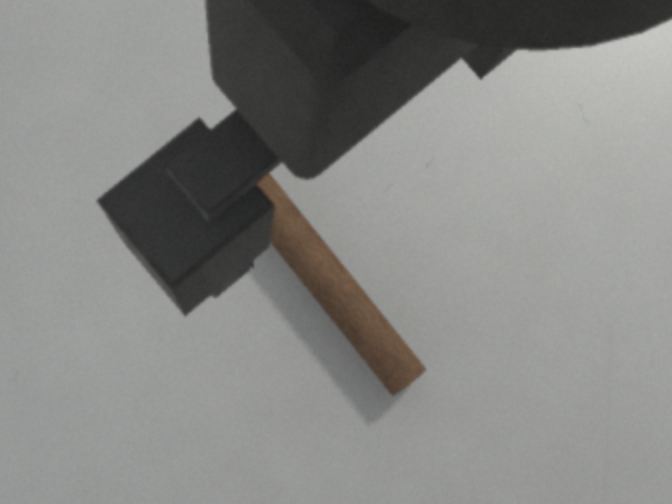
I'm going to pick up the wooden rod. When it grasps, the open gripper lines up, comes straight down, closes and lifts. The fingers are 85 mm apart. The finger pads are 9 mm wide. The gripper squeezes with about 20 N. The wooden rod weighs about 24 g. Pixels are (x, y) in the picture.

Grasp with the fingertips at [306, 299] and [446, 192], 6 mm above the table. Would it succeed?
Yes.
